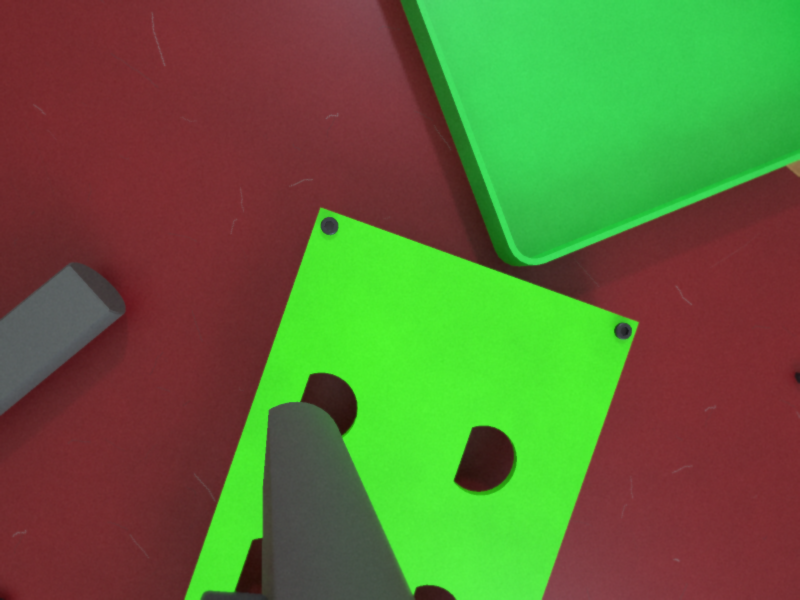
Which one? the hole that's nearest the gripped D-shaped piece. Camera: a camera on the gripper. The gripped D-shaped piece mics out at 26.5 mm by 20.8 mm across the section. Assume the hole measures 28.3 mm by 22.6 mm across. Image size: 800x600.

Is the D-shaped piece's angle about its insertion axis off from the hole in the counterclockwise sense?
Yes.
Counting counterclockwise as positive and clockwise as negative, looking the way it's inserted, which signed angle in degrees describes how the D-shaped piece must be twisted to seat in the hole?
-14°
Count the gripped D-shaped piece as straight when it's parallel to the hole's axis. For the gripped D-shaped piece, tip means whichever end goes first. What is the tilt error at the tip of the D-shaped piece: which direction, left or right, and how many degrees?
Left, 9°
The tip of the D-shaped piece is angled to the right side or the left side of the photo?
It is angled to the left side.
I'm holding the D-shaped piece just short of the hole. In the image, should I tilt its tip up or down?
Down
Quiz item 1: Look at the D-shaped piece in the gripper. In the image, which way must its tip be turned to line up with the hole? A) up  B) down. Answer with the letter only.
B
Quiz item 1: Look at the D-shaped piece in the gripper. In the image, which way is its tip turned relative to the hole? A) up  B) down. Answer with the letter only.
A
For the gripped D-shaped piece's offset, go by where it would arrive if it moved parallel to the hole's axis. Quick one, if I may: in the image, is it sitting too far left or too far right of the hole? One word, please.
left
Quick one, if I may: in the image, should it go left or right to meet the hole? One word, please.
right
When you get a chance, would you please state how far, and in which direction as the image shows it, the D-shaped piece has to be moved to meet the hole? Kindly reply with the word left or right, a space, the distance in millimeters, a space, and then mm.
right 4.4 mm
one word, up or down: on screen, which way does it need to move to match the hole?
down
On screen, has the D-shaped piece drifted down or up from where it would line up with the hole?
Up
